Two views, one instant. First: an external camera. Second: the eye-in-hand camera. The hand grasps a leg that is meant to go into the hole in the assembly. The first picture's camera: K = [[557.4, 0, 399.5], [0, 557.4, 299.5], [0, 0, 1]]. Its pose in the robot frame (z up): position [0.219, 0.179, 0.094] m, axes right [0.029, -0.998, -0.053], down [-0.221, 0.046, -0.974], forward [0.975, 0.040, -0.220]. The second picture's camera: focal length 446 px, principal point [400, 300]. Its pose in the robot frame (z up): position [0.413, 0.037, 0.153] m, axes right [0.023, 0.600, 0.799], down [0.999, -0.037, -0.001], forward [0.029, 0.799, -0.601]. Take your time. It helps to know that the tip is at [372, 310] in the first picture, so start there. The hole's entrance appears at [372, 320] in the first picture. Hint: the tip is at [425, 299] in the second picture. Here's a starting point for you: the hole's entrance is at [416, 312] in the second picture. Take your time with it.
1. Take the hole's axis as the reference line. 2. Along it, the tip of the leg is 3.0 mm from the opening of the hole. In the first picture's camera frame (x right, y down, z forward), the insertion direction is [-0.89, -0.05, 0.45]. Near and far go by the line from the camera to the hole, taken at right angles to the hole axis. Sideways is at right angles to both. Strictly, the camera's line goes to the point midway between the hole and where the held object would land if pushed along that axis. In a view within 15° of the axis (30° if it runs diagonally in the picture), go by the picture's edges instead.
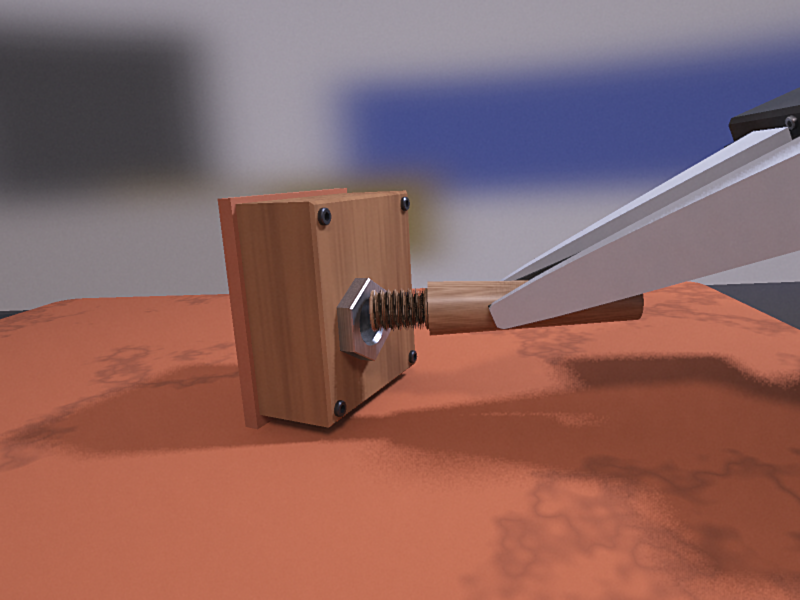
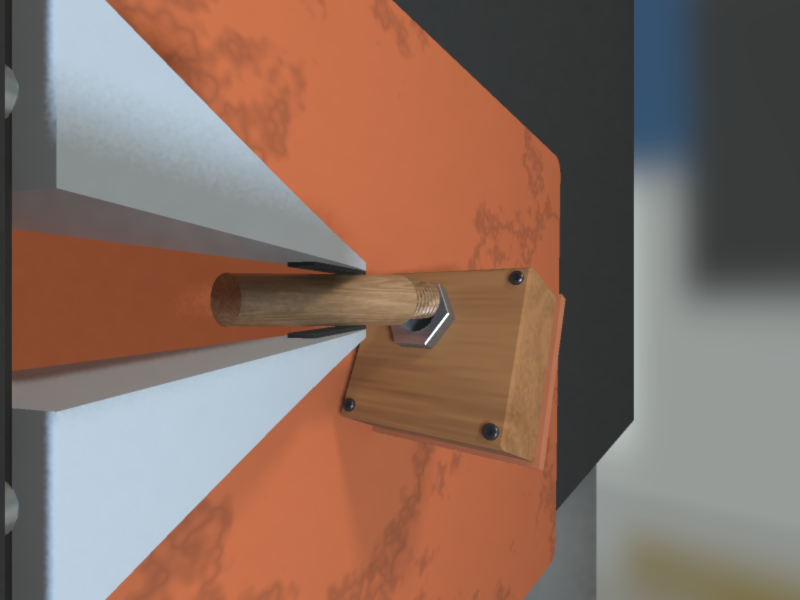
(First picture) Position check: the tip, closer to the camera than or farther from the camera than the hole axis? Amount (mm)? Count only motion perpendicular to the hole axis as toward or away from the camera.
6 mm closer

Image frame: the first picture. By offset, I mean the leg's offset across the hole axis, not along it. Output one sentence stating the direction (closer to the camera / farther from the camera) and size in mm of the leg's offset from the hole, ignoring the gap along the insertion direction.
The leg is 6 mm closer to the camera.

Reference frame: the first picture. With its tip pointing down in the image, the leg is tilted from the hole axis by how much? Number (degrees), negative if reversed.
+7

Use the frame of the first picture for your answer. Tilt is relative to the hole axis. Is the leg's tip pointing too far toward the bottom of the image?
Yes

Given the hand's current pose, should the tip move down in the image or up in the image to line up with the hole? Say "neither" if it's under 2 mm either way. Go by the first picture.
Down

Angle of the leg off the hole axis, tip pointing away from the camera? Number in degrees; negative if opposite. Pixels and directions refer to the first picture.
-22

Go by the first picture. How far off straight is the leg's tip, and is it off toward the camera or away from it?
22°, toward the camera
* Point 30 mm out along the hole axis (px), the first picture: [445, 326]
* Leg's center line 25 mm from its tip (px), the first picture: [439, 308]
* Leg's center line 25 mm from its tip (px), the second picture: [389, 299]
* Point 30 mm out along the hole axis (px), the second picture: [376, 284]
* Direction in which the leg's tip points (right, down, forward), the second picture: [0.60, 0.00, 0.80]
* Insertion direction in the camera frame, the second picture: [0.55, 0.39, 0.74]
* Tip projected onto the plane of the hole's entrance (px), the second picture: [428, 302]
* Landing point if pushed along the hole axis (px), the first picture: [365, 310]
